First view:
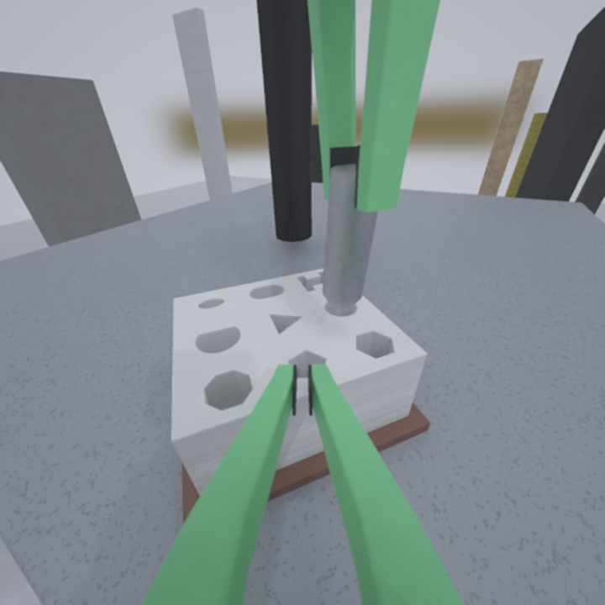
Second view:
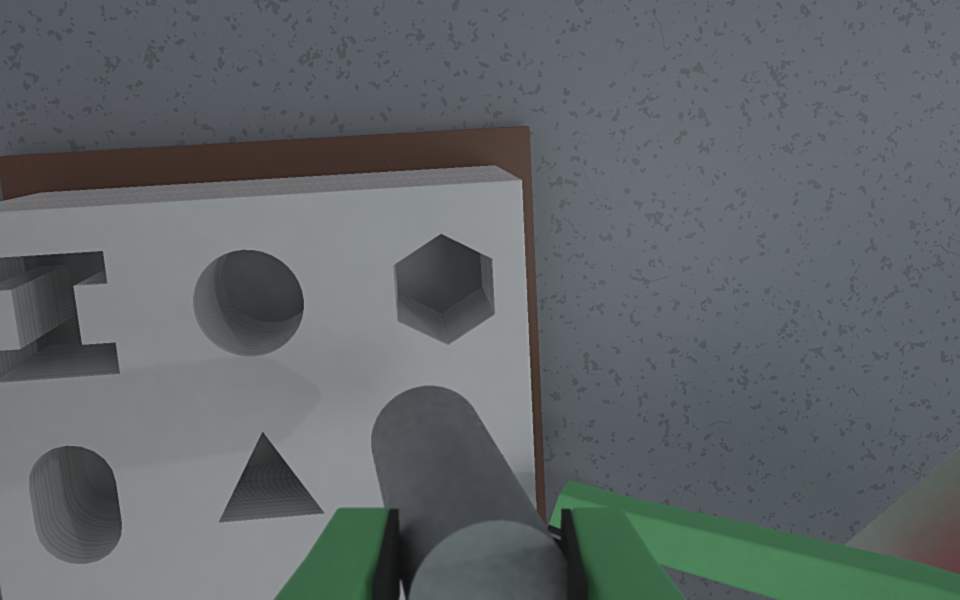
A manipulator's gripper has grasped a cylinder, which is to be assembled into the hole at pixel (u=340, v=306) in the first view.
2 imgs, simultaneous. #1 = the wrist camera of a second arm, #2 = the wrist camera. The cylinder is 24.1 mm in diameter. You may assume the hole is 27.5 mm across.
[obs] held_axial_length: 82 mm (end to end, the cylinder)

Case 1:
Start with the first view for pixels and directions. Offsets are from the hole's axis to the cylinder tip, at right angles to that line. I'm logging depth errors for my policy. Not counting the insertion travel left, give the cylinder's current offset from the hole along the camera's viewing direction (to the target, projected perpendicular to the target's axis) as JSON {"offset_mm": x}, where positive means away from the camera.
{"offset_mm": -47.0}
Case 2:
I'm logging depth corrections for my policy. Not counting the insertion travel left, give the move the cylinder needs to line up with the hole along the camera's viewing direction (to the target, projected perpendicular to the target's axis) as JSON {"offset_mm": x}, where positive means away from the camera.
{"offset_mm": 47.0}
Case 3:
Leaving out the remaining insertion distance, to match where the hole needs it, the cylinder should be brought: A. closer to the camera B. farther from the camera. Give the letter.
B
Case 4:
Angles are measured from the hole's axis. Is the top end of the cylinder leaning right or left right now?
Right
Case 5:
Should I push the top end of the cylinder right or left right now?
Left
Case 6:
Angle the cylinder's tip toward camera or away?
toward
